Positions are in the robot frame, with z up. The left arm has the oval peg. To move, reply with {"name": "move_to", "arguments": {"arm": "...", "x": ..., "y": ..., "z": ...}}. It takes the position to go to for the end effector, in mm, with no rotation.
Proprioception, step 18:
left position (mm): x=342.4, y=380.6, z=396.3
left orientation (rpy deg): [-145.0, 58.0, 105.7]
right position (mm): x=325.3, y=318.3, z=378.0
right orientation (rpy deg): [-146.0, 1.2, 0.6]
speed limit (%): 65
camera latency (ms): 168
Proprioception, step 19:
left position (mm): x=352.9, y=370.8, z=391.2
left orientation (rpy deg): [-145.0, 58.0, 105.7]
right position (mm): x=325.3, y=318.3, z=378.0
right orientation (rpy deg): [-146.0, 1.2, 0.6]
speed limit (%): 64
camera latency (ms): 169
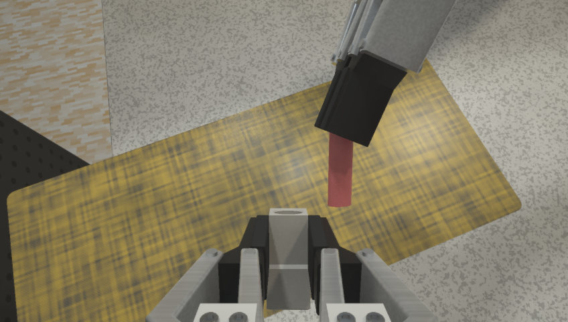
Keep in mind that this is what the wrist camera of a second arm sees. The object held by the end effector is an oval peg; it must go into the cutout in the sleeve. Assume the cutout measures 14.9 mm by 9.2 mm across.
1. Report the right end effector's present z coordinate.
378.0

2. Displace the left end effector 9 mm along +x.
{"name": "move_to", "arguments": {"arm": "left", "x": 361.9, "y": 370.8, "z": 391.2}}
